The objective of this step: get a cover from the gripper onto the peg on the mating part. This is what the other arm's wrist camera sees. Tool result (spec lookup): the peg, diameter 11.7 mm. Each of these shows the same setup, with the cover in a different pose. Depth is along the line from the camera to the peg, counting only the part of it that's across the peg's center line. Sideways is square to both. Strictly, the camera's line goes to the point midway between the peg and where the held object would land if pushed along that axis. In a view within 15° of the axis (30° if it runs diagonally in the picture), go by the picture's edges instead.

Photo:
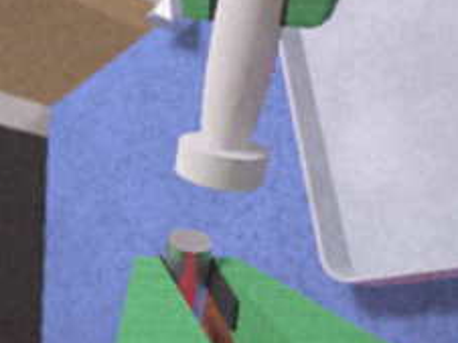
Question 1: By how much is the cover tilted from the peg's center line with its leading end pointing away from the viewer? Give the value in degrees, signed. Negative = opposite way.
-4
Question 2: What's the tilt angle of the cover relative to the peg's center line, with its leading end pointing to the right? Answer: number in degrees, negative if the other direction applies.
-3
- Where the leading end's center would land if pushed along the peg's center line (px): (208, 238)

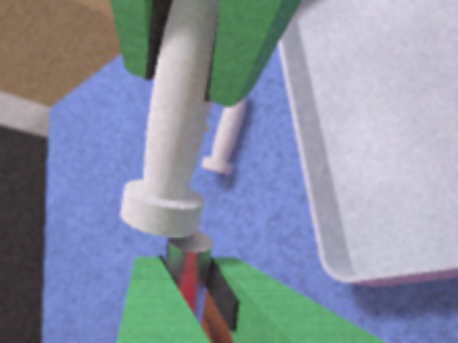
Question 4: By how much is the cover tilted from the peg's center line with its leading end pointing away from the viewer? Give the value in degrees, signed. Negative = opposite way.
-7
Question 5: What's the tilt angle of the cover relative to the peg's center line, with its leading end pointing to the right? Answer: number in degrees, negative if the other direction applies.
-4
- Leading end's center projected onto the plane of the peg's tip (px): (158, 227)

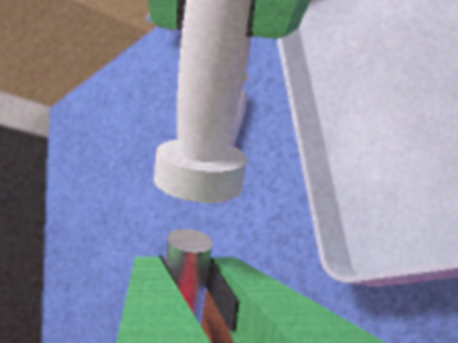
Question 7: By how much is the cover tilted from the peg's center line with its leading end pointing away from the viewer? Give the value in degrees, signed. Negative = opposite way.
0
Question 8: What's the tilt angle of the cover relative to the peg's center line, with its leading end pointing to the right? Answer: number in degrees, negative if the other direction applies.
0
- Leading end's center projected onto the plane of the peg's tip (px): (189, 240)

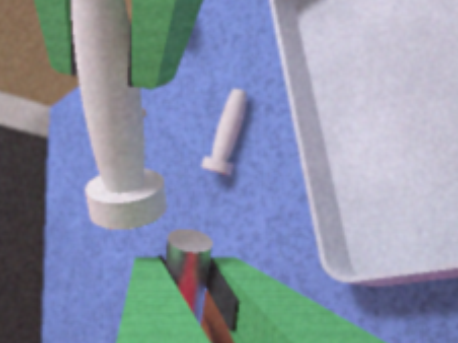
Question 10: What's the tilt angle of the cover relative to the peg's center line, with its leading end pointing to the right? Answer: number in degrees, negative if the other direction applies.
11
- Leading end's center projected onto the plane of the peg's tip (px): (127, 222)

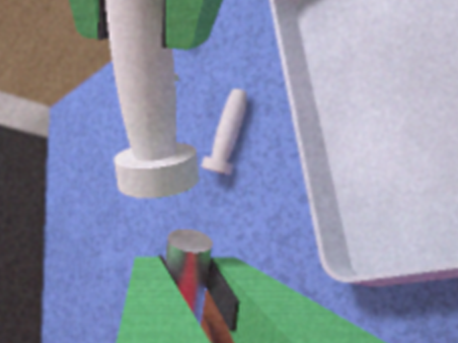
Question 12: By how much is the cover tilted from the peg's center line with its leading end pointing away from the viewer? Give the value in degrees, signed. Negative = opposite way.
-3
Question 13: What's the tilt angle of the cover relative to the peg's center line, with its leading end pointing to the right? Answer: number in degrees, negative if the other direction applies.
12
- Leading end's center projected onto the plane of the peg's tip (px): (154, 225)

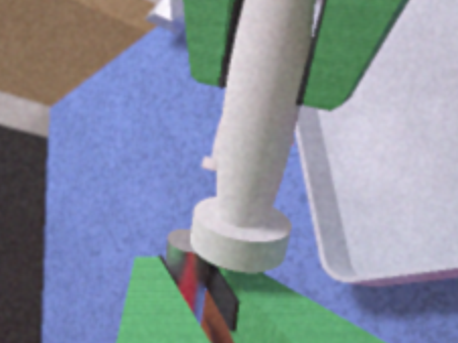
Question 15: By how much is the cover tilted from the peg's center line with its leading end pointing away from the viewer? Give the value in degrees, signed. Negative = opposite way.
0
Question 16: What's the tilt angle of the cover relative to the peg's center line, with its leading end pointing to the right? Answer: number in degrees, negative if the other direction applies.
0
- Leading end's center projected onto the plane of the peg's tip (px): (232, 265)

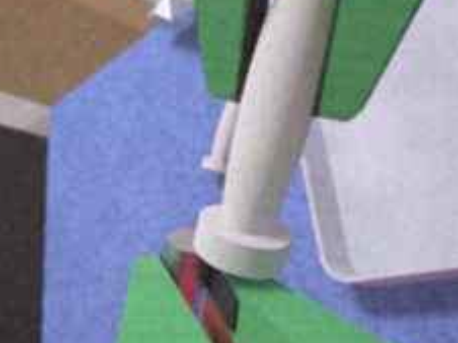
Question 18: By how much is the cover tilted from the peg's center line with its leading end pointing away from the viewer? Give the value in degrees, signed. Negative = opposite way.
-3
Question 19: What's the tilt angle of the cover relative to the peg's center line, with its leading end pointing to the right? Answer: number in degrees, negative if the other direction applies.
-4
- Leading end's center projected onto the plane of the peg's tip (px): (236, 261)

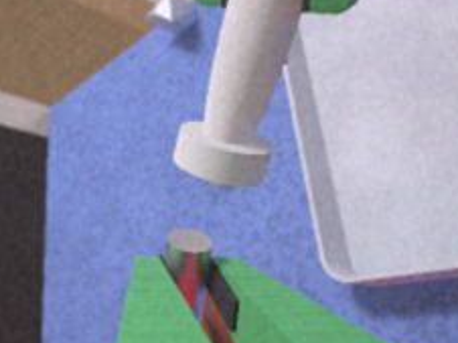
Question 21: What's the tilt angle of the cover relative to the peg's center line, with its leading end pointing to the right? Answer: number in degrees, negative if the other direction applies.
-7
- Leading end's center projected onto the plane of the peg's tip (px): (205, 246)
